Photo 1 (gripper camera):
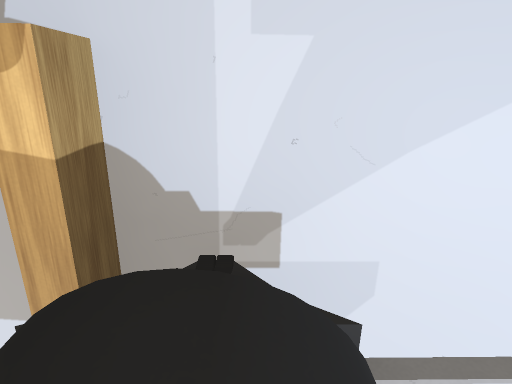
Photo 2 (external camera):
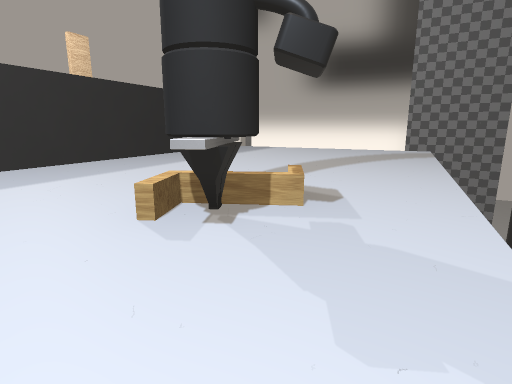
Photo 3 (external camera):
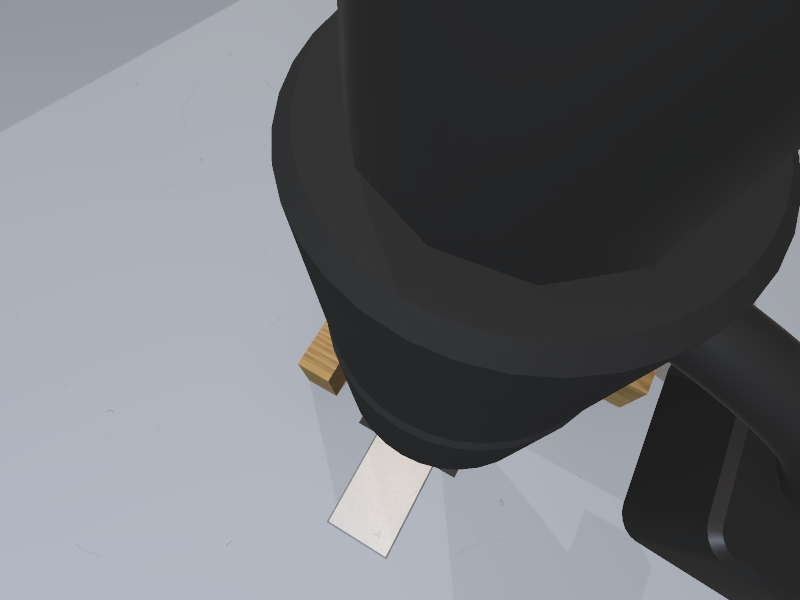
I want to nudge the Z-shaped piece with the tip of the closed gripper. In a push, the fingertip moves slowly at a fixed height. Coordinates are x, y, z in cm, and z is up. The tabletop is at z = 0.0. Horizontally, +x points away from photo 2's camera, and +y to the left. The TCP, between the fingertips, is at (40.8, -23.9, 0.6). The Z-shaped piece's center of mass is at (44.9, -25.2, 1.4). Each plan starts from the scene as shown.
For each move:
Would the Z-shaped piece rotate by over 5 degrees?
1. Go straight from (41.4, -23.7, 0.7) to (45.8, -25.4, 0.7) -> No
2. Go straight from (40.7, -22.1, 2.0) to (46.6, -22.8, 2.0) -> Yes
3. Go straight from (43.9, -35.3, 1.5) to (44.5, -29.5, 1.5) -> No
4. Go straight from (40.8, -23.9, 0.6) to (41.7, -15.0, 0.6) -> Yes
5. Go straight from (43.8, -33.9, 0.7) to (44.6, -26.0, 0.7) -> No
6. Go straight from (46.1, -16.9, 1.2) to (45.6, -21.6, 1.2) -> No
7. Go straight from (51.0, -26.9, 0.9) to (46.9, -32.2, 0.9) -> Yes
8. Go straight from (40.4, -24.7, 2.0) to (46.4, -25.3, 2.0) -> No
